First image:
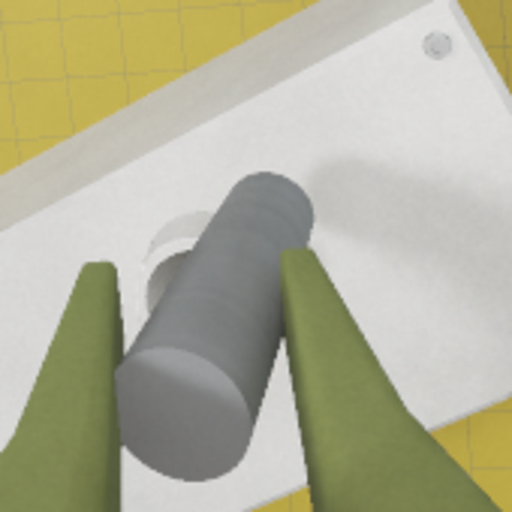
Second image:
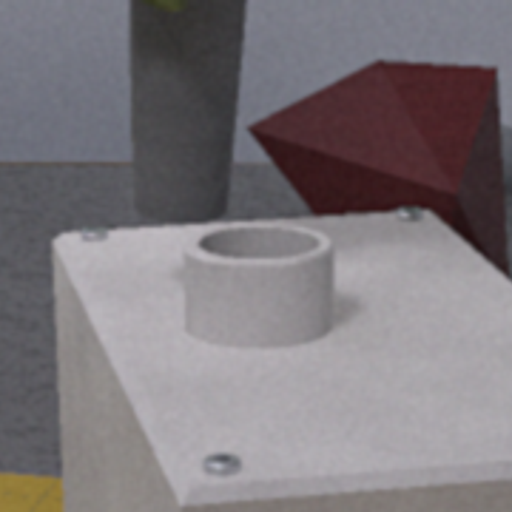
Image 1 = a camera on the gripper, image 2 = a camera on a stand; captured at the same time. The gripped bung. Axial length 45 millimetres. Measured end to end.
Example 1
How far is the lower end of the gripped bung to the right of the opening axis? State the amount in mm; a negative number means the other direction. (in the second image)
-10
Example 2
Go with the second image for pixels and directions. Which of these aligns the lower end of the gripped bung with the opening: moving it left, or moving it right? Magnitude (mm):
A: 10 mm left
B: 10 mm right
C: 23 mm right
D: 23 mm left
B
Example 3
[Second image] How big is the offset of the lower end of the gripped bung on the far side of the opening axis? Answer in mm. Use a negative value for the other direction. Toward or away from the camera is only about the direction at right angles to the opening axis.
14
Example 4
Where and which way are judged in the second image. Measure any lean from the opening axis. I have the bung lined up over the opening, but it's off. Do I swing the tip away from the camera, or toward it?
Toward the camera.
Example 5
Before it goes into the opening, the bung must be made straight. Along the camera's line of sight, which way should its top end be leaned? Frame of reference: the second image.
Away from the camera
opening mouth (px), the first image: (197, 300)
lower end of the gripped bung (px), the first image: (269, 213)
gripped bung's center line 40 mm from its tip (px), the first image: (190, 387)
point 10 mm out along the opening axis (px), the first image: (188, 333)
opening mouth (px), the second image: (258, 242)
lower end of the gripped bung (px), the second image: (180, 204)
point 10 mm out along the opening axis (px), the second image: (258, 161)
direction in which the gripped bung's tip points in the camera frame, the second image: [-0.03, 0.80, 0.60]
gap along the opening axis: 1 mm
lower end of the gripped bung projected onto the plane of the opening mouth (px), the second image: (180, 214)
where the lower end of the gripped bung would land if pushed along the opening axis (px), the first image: (270, 209)
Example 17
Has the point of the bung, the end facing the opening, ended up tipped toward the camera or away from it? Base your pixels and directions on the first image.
Toward the camera
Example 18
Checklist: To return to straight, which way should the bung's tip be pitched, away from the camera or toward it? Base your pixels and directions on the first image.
The tip should be pitched 8° away from the camera.
